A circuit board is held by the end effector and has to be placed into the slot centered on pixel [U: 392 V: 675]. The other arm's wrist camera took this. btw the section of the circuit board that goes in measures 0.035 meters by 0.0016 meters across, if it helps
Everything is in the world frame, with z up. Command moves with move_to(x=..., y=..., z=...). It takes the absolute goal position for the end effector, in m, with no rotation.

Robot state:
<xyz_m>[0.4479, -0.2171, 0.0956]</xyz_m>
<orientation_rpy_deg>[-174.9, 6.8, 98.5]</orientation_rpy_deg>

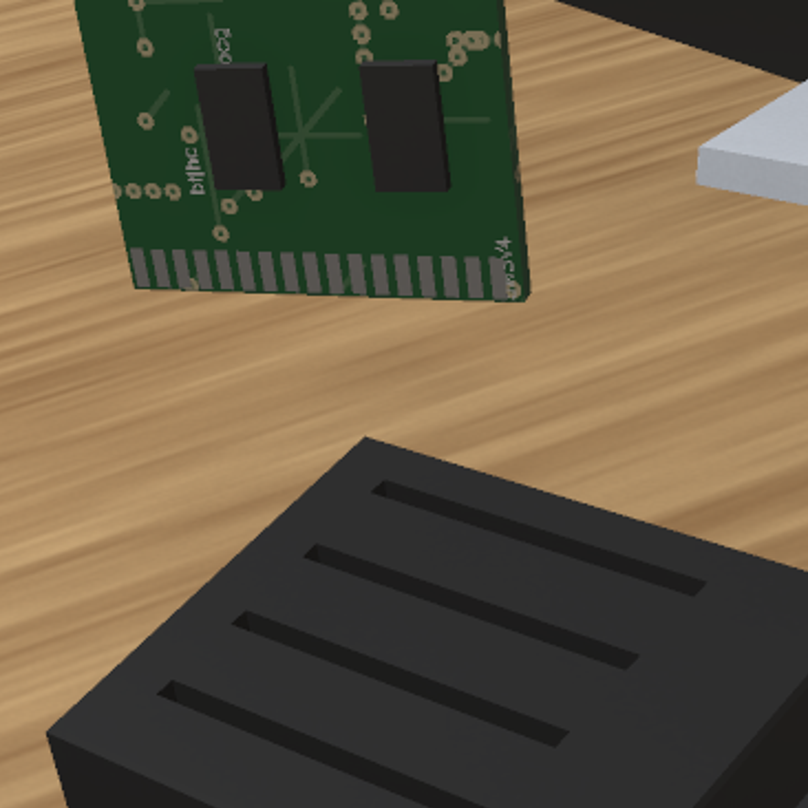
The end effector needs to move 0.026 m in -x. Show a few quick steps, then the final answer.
Now at [0.4479, -0.2171, 0.0956]
Move by [-0.0260, 0.0000, 0.0000]
x: 0.4479 - 0.0260 = 0.4219
y: -0.2171 + 0.0000 = -0.2171
z: 0.0956 + 0.0000 = 0.0956
Answer: move_to(x=0.4219, y=-0.2171, z=0.0956)
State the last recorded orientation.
[-174.9, 6.8, 98.5]
